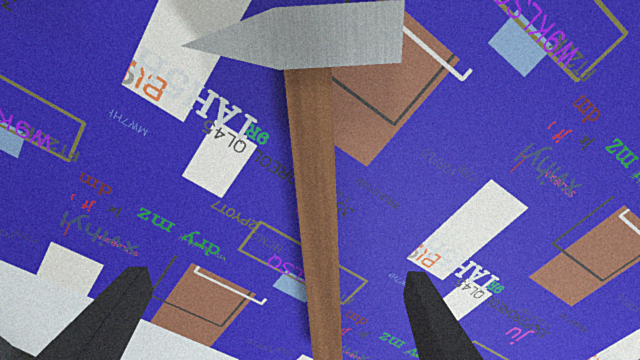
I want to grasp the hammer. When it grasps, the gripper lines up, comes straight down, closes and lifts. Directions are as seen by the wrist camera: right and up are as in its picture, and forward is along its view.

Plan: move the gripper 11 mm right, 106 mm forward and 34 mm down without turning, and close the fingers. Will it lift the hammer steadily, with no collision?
No.

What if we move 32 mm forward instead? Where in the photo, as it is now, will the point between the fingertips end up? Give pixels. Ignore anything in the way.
(288, 257)

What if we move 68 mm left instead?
(70, 280)
